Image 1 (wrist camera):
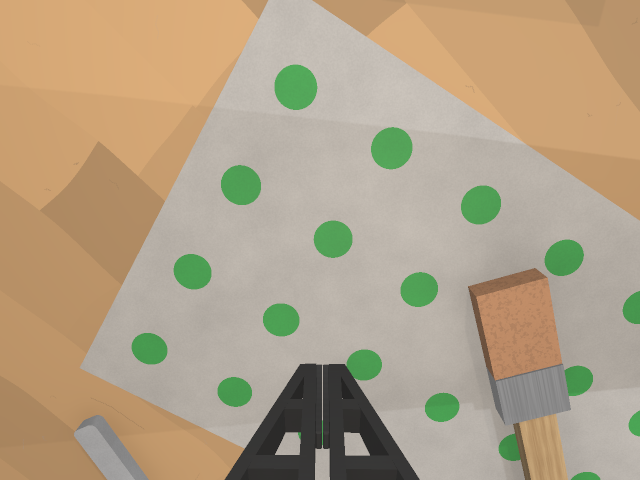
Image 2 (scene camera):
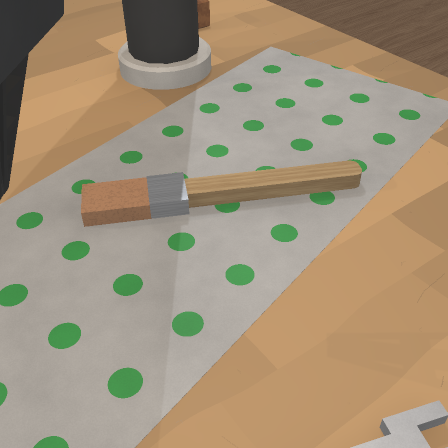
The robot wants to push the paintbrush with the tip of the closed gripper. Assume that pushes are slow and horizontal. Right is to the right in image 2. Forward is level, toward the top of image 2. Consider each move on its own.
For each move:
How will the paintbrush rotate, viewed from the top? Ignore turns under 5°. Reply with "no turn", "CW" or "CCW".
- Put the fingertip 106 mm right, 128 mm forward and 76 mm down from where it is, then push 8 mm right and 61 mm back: CW
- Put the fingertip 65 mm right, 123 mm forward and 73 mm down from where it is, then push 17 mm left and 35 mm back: CCW
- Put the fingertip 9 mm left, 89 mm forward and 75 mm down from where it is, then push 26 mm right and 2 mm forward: no turn
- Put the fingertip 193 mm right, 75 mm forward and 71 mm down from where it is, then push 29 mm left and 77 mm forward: CCW
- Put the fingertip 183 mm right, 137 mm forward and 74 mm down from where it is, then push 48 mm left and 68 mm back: CW
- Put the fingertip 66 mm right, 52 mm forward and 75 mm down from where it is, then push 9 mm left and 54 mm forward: CW
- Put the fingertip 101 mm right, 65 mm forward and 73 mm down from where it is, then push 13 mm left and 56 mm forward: CW
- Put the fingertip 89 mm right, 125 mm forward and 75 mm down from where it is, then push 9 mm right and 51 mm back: CCW
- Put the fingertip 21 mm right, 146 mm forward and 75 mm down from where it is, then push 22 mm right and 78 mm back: CCW
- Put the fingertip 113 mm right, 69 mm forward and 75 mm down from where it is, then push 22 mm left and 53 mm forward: CCW
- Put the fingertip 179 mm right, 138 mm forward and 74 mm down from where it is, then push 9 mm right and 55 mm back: CW
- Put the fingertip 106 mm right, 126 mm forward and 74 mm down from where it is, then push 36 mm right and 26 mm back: CW
